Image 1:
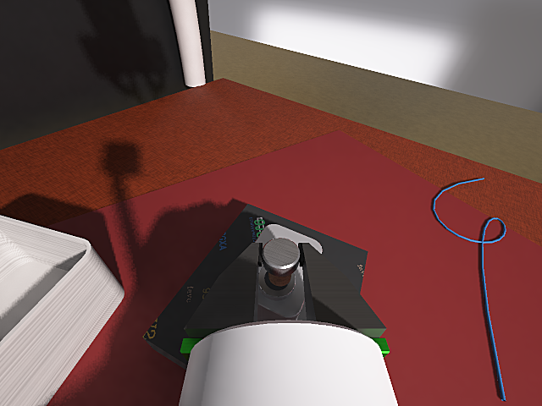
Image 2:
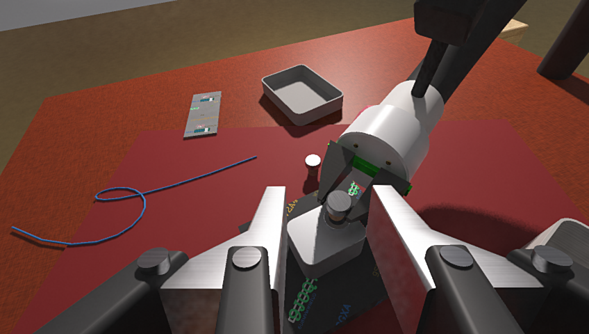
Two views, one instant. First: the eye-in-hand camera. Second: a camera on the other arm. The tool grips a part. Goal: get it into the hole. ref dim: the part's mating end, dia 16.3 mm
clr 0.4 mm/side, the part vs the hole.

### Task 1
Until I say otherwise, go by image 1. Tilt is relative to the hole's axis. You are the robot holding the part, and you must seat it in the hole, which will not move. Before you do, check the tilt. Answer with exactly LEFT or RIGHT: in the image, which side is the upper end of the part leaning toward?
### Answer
LEFT

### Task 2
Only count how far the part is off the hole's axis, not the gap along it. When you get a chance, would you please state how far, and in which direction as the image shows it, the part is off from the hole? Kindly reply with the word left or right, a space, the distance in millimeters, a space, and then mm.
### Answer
right 1.7 mm
